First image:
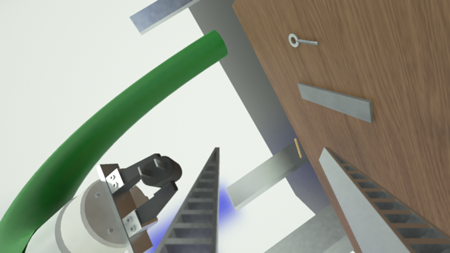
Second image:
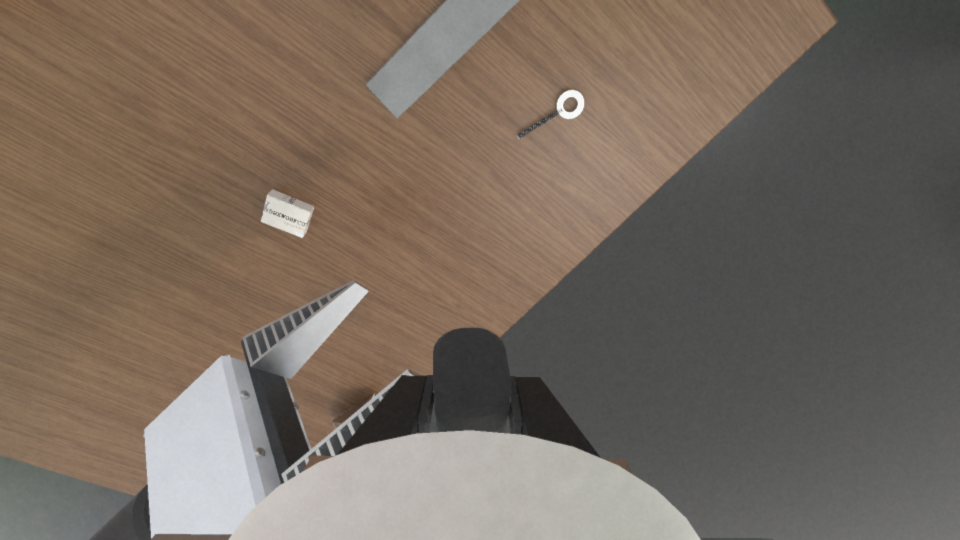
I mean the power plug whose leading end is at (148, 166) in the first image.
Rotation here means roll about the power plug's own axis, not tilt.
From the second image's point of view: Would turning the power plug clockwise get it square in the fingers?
yes

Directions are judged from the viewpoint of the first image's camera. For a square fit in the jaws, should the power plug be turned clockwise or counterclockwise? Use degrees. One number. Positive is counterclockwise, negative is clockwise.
5.0

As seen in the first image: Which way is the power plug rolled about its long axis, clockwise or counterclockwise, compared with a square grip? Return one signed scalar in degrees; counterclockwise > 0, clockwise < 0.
-5.0

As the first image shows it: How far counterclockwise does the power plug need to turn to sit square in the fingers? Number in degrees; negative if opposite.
5.0
